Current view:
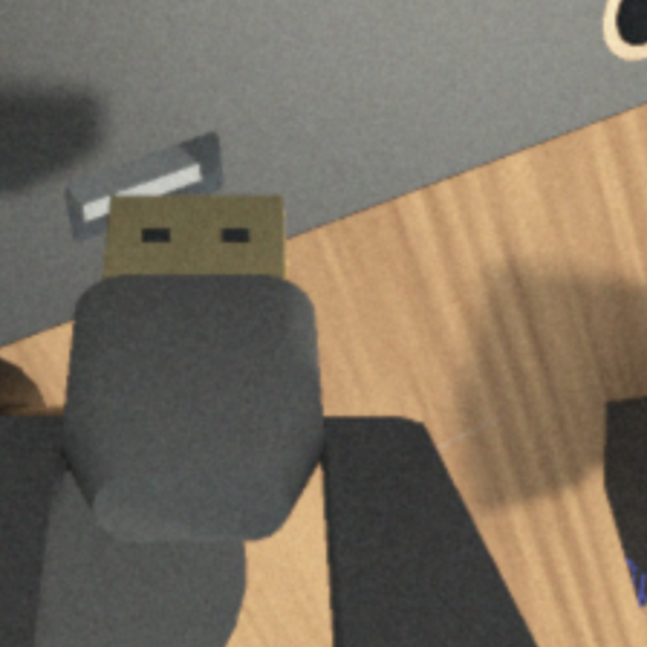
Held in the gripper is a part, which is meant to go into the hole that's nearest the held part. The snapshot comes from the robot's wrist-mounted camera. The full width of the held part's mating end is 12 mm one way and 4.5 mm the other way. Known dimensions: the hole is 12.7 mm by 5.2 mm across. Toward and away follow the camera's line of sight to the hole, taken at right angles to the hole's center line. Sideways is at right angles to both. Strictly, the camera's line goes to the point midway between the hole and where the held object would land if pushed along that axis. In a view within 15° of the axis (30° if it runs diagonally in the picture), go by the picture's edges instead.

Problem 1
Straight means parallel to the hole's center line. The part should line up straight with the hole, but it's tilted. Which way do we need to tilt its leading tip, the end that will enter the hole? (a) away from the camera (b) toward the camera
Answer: b

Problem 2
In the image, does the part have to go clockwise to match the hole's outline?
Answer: No.

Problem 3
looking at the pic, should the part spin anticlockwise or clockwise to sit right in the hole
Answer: anticlockwise

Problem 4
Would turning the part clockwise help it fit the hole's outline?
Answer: No.

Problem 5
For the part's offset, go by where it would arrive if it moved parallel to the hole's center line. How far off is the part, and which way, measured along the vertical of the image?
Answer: 0.8 mm toward the top

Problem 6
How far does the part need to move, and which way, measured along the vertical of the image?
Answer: 0.8 mm toward the bottom

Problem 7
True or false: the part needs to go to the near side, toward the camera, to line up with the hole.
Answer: False

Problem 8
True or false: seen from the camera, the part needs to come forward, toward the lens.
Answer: False

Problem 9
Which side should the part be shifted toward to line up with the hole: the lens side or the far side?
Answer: the far side

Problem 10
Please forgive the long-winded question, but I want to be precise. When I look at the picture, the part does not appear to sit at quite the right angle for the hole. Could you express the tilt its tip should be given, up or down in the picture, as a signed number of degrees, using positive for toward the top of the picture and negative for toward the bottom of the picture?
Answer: -22°

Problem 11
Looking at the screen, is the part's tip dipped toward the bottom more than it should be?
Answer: No

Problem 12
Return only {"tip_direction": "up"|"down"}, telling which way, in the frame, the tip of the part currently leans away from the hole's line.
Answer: {"tip_direction": "up"}
